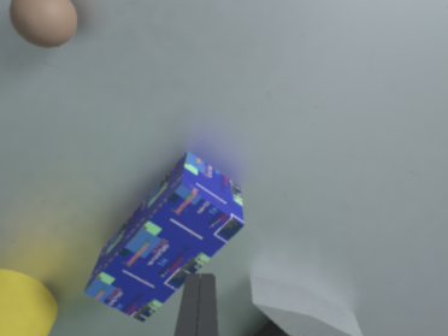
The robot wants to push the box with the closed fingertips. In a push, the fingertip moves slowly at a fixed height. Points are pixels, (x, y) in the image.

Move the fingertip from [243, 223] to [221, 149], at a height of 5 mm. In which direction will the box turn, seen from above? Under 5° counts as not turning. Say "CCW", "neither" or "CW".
CCW
